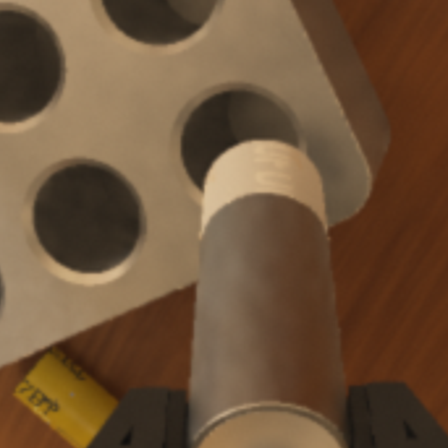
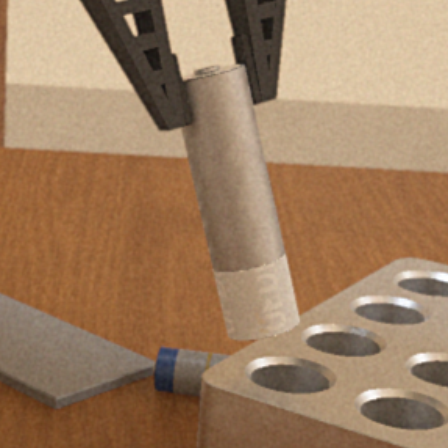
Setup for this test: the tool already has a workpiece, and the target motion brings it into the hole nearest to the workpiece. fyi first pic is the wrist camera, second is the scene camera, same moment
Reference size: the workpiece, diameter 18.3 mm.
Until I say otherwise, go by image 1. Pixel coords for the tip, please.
(263, 191)
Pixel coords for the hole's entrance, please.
(237, 150)
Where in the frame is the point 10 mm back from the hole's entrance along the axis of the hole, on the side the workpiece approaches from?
(224, 162)
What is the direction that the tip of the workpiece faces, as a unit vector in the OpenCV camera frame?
[-0.03, -0.66, 0.75]
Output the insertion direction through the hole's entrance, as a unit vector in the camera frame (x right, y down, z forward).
[0.16, -0.45, 0.88]
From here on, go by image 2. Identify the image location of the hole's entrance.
(290, 374)
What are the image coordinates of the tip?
(264, 329)
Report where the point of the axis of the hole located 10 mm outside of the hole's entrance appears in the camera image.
(294, 337)
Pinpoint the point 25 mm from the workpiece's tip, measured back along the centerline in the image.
(242, 232)
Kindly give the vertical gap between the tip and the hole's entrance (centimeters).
1.17
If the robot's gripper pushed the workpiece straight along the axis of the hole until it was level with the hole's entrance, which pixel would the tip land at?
(260, 372)
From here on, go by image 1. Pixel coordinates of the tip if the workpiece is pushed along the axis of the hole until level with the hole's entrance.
(276, 175)
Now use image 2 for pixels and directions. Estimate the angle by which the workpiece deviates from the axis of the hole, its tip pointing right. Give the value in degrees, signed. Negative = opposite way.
17.2
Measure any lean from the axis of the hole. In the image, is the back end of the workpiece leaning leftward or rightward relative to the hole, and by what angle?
Leftward, 17.2°
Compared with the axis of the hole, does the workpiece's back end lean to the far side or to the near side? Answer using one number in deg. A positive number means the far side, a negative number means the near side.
4.9
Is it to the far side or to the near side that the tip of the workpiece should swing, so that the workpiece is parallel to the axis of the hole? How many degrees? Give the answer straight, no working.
4.9 degrees to the far side
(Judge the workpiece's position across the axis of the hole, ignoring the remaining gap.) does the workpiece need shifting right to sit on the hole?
yes
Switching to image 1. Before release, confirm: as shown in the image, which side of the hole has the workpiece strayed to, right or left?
Right
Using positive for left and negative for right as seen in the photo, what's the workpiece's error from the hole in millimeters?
-6.5 mm
